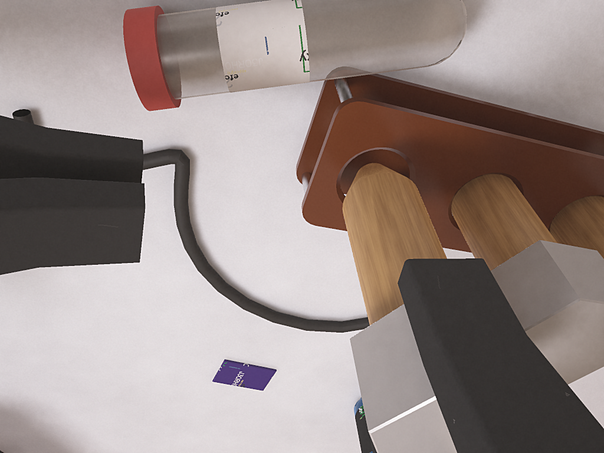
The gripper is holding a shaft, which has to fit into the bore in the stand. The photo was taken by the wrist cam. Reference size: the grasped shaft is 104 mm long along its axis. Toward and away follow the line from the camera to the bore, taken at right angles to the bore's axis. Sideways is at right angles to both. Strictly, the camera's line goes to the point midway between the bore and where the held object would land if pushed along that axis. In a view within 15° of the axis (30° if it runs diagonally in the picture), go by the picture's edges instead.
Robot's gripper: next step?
Tilt the shaft's back end 4° towards the camera, pivoting on its tip. Shift the shaft 0.8 mm right and 6.7 mm away from the camera. Then push it straight in.
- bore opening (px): (376, 182)
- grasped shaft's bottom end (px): (371, 176)
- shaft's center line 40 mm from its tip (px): (395, 249)
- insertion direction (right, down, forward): [-0.09, -0.63, 0.77]
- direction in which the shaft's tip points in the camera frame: [-0.10, -0.68, 0.73]
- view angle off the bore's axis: 37°
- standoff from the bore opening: 4.1 mm
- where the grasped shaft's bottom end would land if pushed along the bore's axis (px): (369, 170)
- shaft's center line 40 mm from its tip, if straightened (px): (395, 243)
